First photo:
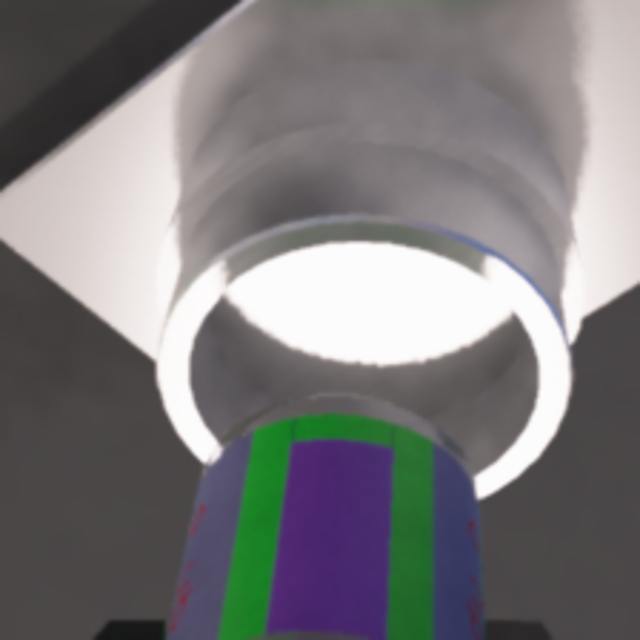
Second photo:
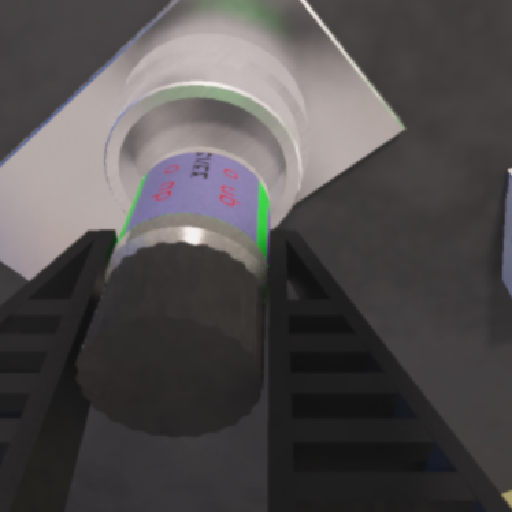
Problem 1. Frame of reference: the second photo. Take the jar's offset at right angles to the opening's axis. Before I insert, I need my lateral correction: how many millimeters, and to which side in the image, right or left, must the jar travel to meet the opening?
1 mm, left
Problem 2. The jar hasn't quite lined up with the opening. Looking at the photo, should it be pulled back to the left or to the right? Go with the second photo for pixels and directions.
It should be pulled back to the left.
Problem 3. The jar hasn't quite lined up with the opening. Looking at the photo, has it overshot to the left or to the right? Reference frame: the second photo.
It has overshot to the right.
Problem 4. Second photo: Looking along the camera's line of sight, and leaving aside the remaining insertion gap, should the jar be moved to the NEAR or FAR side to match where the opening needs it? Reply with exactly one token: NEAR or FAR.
FAR
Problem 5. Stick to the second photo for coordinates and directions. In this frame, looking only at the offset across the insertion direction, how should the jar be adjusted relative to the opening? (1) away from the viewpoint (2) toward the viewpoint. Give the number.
1
